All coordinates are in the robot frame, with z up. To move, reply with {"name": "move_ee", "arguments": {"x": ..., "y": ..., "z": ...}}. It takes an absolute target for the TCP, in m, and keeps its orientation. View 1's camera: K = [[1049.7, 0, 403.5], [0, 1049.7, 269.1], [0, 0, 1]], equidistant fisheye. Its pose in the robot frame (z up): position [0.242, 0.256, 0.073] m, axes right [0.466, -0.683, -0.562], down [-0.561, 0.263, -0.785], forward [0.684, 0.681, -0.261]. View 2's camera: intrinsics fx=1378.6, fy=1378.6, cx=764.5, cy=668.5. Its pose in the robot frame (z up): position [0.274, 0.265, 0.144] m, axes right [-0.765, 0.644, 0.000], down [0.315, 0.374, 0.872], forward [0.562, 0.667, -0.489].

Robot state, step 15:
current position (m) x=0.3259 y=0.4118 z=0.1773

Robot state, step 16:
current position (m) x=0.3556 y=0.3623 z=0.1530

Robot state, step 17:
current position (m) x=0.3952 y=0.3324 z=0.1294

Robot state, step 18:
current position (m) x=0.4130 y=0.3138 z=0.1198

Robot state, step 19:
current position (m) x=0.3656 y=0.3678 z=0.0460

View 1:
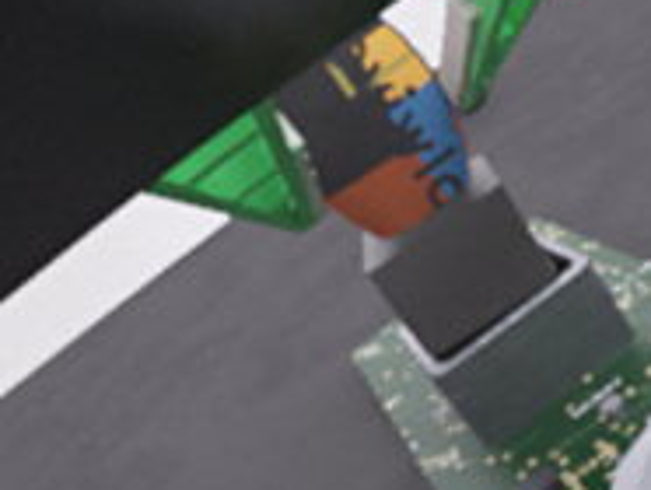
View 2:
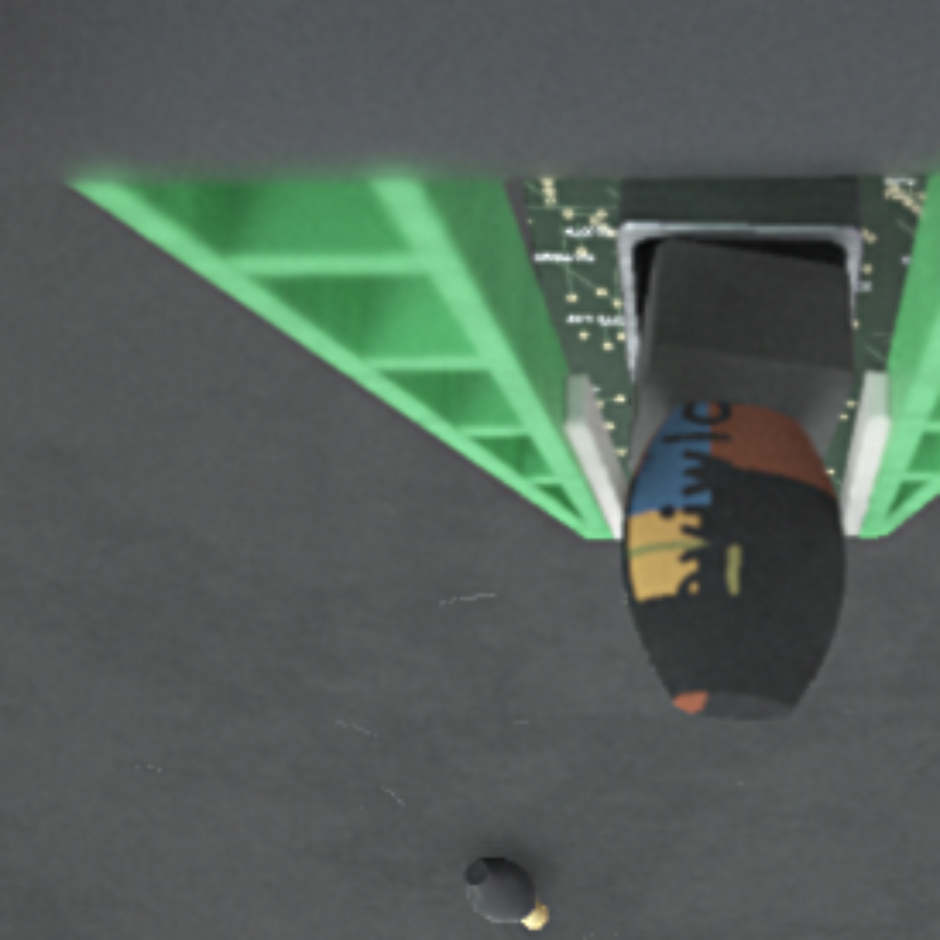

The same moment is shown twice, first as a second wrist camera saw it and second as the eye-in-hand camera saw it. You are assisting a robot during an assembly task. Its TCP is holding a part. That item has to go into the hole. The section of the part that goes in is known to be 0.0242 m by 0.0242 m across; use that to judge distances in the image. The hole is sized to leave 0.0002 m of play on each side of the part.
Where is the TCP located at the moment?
x=0.3656 y=0.3678 z=0.0460

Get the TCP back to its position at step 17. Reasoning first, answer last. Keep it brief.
Now at x=0.3656 y=0.3678 z=0.0460
Move by x=0.0296 y=-0.0354 z=0.0834
x: 0.3656 + 0.0296 = 0.3952
y: 0.3678 - 0.0354 = 0.3324
z: 0.0460 + 0.0834 = 0.1294
=> {"name": "move_ee", "arguments": {"x": 0.3952, "y": 0.3324, "z": 0.1294}}

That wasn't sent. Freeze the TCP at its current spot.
{"name": "move_ee", "arguments": {"x": 0.3656, "y": 0.3678, "z": 0.0460}}
